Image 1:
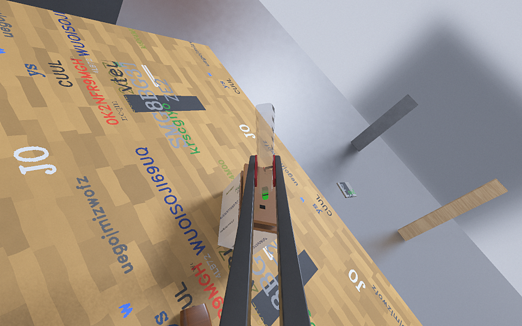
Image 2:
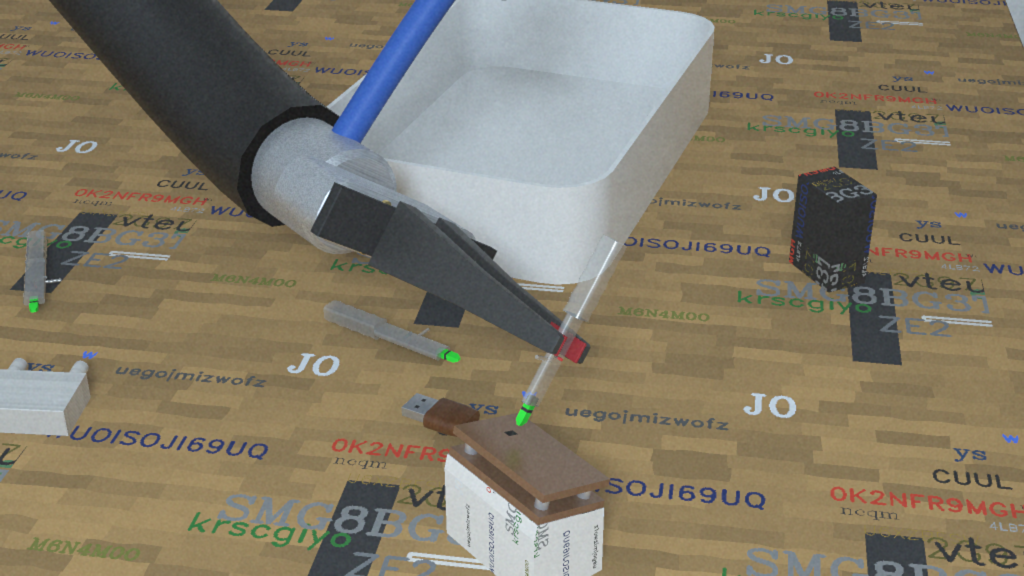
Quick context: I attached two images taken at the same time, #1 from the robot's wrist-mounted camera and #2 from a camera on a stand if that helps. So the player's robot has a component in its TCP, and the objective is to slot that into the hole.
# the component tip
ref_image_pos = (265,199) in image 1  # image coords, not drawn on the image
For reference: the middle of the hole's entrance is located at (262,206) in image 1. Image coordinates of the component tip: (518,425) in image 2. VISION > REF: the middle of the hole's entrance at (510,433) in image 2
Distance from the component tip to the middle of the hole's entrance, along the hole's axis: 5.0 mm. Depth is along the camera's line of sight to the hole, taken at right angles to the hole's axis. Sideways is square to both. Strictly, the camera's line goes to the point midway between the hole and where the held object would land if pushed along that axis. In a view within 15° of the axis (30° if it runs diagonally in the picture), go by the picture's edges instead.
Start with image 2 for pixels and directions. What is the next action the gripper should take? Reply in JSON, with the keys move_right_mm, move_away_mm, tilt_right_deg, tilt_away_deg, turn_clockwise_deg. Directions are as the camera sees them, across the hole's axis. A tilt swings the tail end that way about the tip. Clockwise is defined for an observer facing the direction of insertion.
{"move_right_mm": -2.2, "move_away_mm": 2.4, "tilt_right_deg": -15, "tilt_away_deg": -15, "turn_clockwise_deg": 13}
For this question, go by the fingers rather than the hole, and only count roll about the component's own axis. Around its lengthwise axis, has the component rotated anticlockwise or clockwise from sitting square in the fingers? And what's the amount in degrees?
Can't tell exactly from this view: probably between 16° clockwise and 28° anticlockwise. I'd look again from closer, or from another side.
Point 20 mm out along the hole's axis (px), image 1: (273,189)
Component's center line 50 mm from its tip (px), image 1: (265,145)
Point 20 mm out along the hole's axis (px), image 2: (521,384)
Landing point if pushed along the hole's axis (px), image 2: (516,437)
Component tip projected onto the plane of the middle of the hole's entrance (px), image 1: (262,203)
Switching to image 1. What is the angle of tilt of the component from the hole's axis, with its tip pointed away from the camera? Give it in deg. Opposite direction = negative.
10
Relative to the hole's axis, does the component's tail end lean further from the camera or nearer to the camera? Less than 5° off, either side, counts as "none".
Nearer
